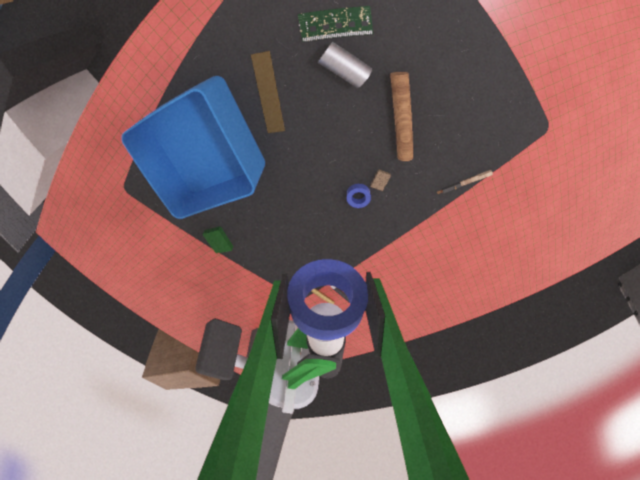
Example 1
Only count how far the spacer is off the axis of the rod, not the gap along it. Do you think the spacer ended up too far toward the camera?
No

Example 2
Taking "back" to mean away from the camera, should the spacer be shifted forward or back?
forward

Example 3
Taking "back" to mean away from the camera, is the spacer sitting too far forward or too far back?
too far back

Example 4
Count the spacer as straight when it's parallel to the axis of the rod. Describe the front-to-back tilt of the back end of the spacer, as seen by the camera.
Leaning away from the camera

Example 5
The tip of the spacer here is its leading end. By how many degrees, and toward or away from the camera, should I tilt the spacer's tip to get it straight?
4 degrees, away from the camera.

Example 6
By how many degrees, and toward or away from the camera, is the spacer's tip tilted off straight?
4 degrees, toward the camera.

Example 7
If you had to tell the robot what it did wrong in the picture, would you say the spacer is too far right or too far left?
I'd say it's too far right.

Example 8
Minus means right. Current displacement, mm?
-1.1 mm

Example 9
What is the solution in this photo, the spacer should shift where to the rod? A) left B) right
A
